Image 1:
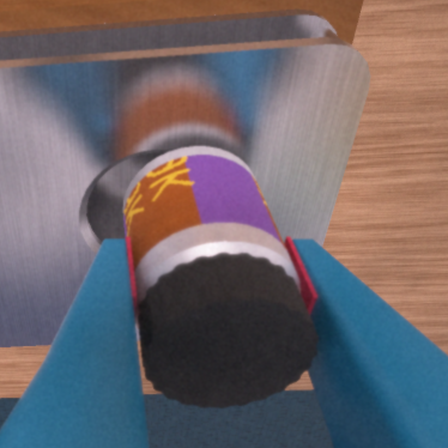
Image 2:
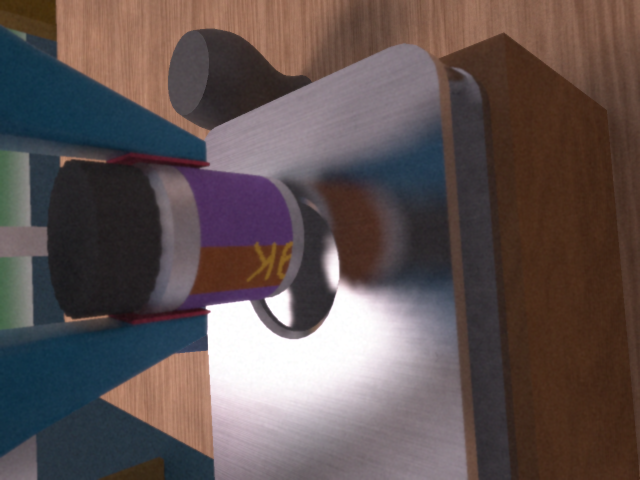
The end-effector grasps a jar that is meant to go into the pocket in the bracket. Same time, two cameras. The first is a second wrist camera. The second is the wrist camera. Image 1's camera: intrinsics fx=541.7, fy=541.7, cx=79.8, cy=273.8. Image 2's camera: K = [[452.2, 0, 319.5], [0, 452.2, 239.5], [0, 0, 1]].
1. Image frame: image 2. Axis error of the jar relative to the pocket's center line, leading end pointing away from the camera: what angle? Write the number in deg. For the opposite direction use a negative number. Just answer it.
0

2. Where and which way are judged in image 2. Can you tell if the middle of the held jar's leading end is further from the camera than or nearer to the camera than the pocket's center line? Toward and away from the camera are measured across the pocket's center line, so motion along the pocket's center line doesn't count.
Further

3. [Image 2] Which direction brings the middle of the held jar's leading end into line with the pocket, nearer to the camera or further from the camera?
Nearer
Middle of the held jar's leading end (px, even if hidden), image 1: (188, 201)
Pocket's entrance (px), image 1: (154, 216)
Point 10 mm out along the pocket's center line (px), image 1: (158, 240)
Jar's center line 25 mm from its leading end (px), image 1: (205, 265)
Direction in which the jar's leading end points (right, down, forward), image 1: [0.00, -0.67, 0.74]
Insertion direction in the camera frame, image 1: [0.00, -0.67, 0.74]
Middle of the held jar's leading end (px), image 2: (268, 237)
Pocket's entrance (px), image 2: (285, 266)
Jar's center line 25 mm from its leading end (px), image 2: (187, 238)
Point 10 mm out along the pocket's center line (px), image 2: (256, 268)
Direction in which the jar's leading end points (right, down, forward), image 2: [0.71, -0.01, 0.71]
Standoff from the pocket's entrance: 1 mm
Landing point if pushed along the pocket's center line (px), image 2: (271, 237)
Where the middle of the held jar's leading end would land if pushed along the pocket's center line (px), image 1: (187, 198)
